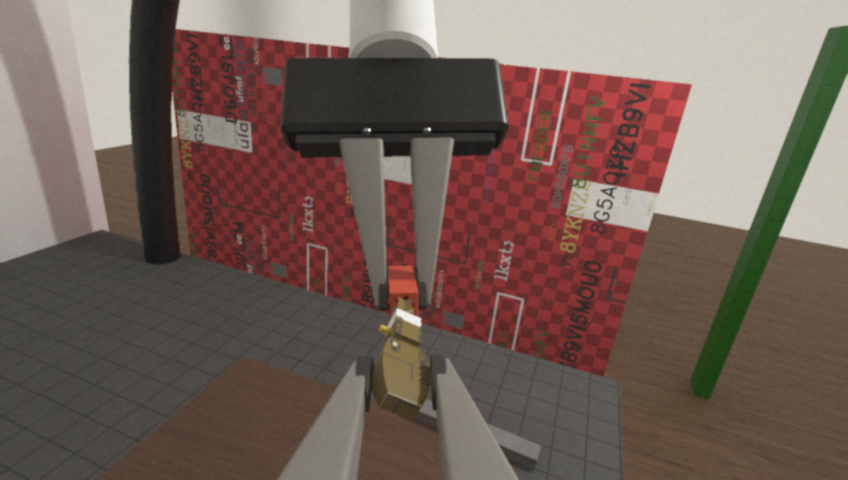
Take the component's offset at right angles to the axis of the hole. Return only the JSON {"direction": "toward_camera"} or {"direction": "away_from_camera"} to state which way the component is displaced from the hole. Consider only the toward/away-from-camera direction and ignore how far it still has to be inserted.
{"direction": "toward_camera"}
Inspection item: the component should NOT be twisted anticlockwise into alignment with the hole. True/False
False
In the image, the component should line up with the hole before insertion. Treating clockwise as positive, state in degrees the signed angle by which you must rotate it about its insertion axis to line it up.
-27°
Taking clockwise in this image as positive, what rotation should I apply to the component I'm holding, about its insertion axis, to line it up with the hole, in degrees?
-27°
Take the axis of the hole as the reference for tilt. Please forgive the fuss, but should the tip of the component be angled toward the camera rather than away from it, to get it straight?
No
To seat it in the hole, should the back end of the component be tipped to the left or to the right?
right
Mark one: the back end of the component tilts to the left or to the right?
left
